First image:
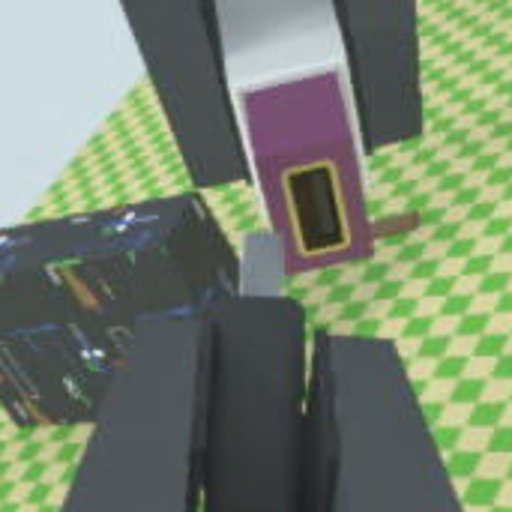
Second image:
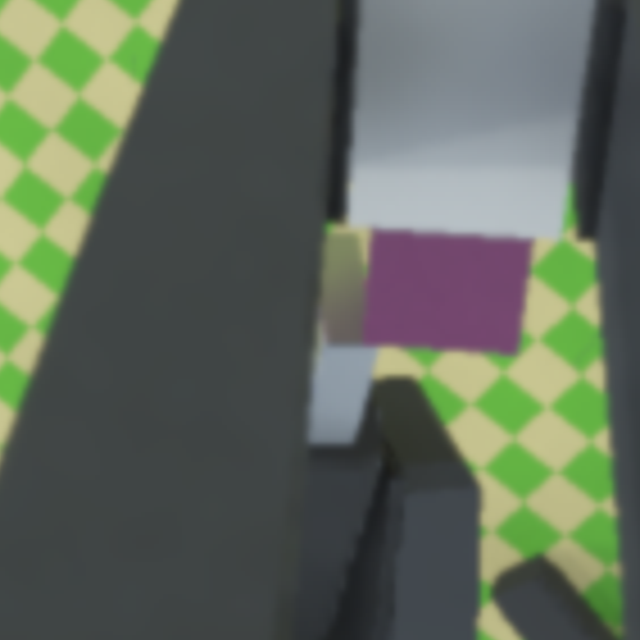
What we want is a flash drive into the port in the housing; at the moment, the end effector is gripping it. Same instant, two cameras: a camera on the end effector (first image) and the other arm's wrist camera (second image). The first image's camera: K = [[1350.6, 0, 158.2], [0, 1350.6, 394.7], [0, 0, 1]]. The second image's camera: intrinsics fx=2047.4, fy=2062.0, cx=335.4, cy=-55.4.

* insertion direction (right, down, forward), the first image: [-0.05, -0.73, 0.68]
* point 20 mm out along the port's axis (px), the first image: [341, 327]
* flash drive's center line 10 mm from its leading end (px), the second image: [321, 370]
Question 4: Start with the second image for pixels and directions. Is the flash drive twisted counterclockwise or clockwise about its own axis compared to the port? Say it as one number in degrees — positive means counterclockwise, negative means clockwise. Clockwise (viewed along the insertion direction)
-11
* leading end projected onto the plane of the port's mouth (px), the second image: [345, 232]
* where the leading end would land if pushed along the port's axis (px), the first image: [257, 235]
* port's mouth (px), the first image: [316, 209]
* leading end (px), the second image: [342, 286]
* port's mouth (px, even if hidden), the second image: [442, 256]
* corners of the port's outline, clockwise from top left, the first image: [286, 174], [328, 164], [345, 243], [305, 252]
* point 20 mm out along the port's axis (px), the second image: [425, 428]
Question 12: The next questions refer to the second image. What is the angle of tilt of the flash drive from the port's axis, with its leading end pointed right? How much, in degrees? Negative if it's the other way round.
8
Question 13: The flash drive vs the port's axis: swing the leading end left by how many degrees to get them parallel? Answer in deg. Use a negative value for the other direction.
8
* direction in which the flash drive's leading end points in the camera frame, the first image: [0.08, -0.75, 0.65]
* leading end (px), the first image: [263, 268]
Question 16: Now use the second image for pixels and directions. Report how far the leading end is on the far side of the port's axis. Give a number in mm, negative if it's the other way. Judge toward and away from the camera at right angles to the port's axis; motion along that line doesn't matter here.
2
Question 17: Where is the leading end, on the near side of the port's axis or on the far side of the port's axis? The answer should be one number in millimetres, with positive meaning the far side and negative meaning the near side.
2
